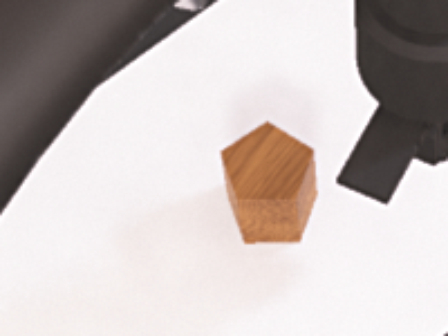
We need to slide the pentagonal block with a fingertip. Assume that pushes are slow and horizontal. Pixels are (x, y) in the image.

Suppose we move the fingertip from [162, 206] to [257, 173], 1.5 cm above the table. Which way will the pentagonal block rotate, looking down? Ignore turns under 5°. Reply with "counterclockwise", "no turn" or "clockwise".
clockwise
